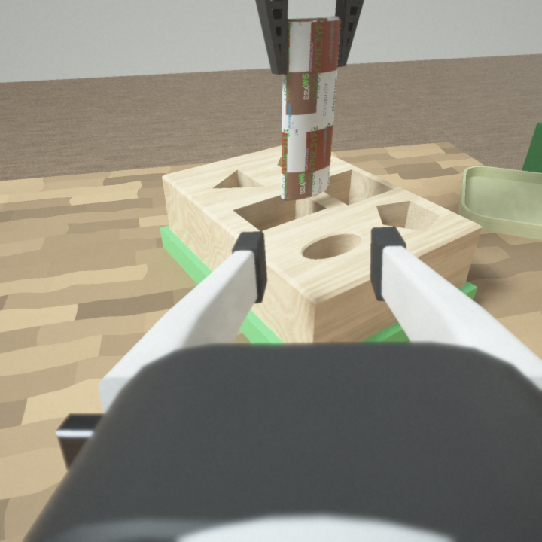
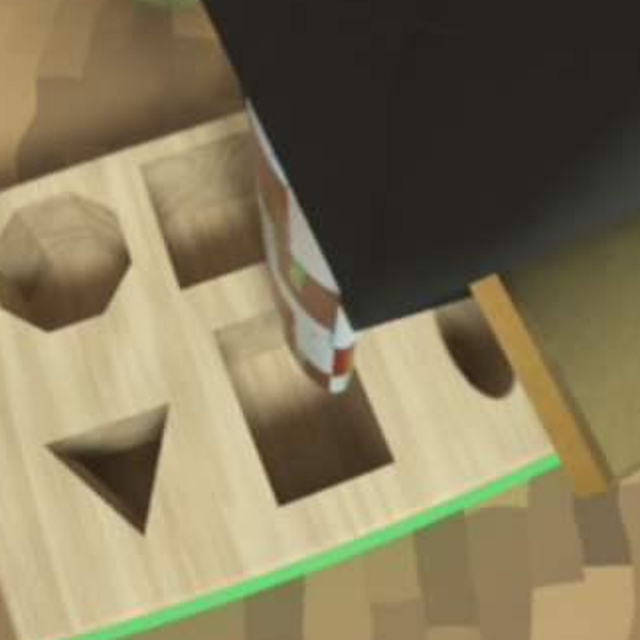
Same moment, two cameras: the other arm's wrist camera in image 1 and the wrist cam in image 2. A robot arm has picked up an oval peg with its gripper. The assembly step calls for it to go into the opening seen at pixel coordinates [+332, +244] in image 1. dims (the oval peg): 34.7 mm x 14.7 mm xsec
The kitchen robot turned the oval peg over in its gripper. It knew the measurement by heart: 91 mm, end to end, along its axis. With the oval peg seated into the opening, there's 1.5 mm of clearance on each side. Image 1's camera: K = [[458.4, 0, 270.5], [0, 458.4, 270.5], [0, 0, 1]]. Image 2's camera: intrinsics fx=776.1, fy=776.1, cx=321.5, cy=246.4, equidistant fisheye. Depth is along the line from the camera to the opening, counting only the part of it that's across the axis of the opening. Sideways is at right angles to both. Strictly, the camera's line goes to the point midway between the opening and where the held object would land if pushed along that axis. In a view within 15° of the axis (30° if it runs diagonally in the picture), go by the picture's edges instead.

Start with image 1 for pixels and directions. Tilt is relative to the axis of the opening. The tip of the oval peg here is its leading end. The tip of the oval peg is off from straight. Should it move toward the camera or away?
away
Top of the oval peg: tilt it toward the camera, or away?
Toward
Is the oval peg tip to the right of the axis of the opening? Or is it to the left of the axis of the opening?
left
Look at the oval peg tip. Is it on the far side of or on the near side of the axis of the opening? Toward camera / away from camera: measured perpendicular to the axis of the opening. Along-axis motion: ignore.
far side
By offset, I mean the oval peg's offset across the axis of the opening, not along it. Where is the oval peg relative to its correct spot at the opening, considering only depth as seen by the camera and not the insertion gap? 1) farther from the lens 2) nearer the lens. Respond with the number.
1
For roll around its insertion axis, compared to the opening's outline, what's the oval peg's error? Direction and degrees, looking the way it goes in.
Counterclockwise 2°
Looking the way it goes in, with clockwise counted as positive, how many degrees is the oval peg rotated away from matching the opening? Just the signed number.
-2
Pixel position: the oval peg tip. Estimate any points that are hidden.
(305, 193)
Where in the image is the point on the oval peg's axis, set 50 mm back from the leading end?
(309, 105)
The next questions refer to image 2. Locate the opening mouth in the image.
(474, 330)
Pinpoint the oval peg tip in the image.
(311, 328)
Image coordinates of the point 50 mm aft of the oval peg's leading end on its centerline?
(311, 245)
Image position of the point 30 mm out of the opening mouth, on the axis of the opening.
(507, 293)
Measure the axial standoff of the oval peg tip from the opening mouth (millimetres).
10 mm
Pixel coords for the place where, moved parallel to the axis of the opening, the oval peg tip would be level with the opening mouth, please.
(309, 338)
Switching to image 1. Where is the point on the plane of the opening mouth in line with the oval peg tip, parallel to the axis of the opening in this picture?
(304, 207)
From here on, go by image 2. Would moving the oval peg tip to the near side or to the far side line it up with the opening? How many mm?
far side, 24 mm
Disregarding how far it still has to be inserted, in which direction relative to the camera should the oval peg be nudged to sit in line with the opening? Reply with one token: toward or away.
away
